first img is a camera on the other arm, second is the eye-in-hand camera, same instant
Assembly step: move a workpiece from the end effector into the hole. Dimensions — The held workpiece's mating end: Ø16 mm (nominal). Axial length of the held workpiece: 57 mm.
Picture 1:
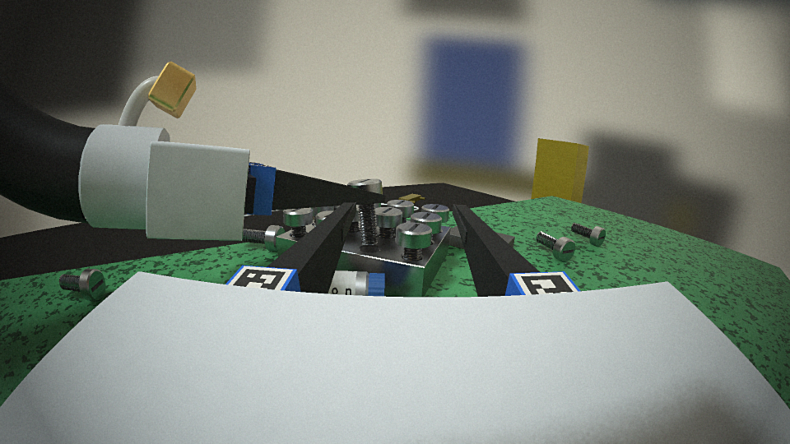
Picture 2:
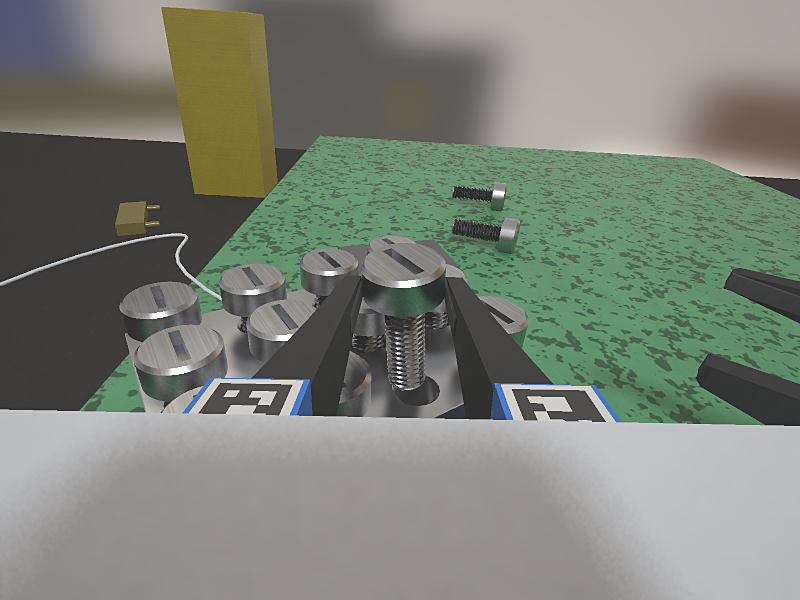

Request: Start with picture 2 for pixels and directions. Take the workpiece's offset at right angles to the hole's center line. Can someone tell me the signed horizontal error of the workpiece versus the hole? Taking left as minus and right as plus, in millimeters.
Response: -4 mm
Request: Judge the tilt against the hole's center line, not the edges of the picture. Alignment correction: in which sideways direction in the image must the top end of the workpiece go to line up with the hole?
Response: Right
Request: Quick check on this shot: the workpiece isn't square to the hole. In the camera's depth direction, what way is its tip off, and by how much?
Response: Away from the camera, 4°
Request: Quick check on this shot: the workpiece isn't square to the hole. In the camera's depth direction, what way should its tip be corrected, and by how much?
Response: Toward the camera, 4°
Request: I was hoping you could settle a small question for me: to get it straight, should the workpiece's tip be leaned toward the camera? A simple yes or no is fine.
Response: Yes
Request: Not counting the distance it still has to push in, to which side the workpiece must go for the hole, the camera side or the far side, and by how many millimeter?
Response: To the camera side, 2 mm.
